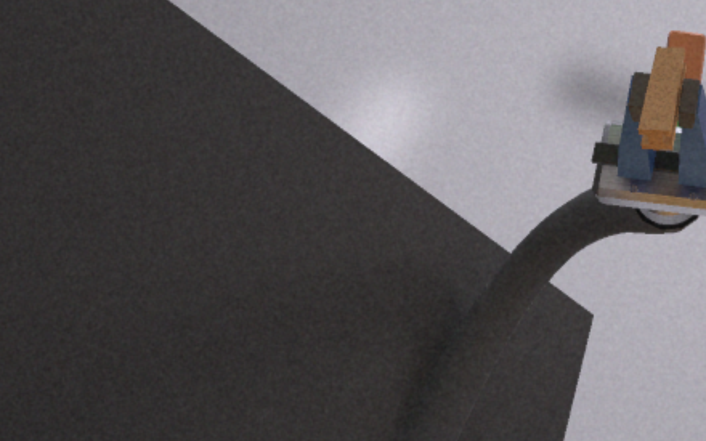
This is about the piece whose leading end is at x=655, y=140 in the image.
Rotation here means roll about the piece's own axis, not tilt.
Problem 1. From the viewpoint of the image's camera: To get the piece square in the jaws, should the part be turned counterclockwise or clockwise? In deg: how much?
8° clockwise

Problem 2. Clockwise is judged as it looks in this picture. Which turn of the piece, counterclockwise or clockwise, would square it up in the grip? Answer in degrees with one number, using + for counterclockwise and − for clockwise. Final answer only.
-8
